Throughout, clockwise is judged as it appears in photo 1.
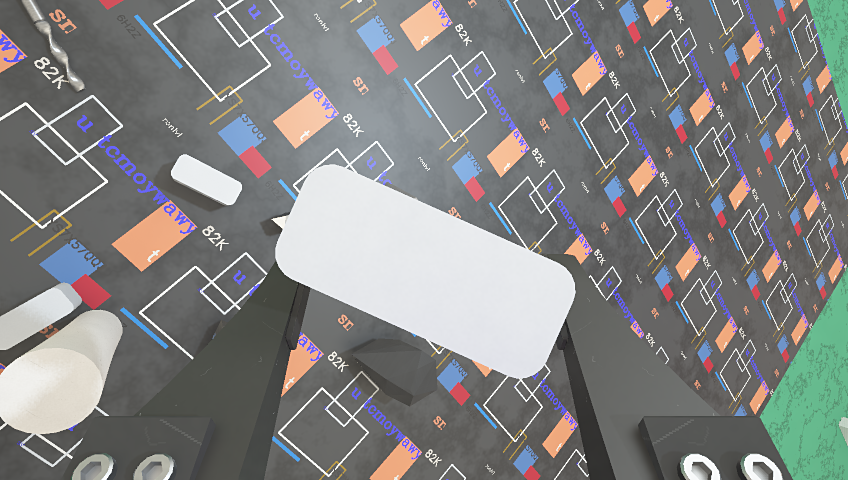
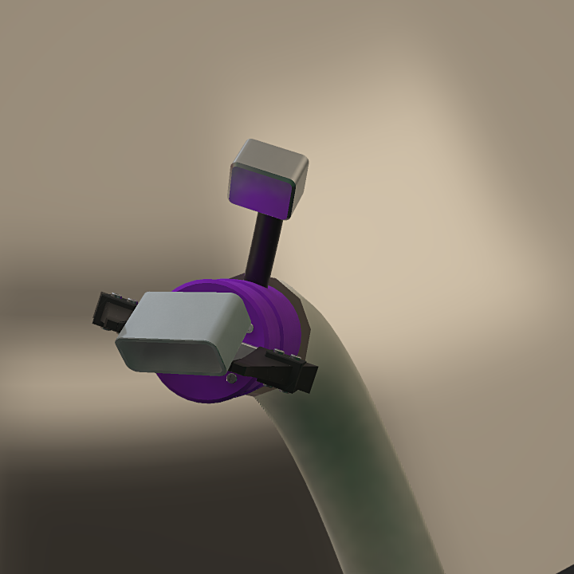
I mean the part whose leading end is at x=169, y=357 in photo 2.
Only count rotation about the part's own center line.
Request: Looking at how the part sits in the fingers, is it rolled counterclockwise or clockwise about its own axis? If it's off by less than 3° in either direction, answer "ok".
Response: clockwise
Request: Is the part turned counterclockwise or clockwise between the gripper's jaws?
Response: clockwise
